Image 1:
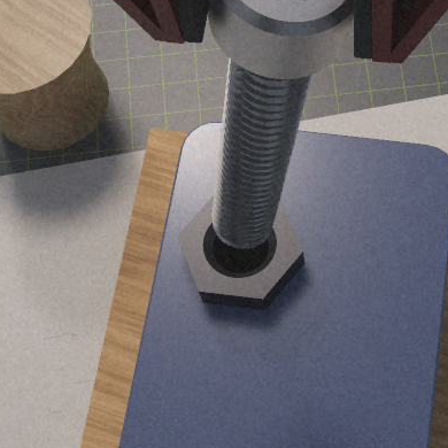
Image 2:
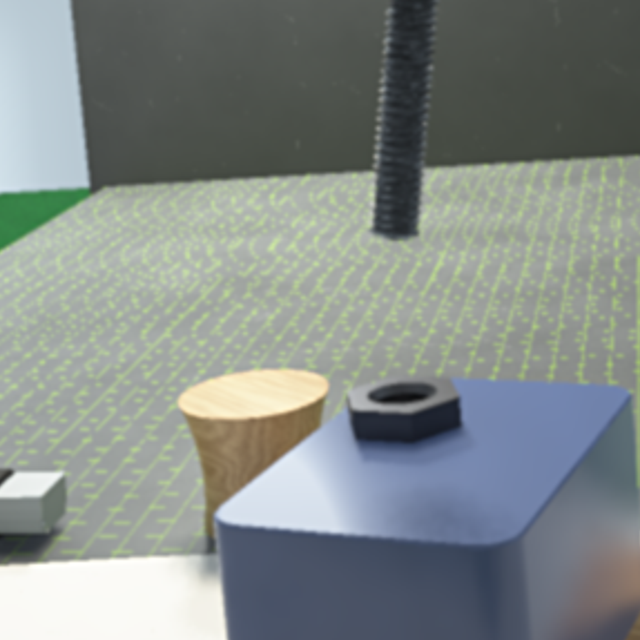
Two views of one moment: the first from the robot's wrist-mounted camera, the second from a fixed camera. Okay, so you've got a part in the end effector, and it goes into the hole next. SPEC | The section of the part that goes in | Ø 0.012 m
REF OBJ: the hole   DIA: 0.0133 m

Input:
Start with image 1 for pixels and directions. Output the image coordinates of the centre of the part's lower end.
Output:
(242,221)
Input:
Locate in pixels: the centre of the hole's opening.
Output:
(239,243)
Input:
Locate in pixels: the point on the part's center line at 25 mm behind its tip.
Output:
(253,162)
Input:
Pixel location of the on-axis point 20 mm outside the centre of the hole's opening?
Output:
(229,206)
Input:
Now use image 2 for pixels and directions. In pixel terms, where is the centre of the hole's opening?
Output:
(402,393)
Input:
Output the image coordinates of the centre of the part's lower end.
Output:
(394,234)
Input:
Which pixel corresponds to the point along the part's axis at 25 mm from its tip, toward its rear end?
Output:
(402,128)
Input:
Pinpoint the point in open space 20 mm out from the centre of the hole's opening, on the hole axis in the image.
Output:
(395,312)
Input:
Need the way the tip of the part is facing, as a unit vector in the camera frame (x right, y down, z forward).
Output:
[-0.08, 0.99, 0.15]
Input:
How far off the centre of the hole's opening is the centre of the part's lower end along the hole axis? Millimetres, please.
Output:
43 mm
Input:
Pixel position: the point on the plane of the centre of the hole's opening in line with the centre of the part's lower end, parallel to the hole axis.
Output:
(409,412)
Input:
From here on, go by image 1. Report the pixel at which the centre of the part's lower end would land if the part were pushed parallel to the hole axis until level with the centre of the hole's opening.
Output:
(262,299)
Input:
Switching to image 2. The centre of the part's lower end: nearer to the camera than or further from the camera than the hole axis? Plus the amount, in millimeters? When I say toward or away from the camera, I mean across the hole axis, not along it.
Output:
15 mm nearer
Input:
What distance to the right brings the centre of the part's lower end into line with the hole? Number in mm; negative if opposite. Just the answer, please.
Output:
-1
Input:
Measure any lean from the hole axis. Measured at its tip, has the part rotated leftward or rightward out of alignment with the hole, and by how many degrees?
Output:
Leftward, 9°
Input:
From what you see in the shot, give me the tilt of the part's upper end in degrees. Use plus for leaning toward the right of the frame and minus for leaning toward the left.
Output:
9°
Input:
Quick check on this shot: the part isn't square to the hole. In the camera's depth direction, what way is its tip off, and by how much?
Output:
Away from the camera, 4°
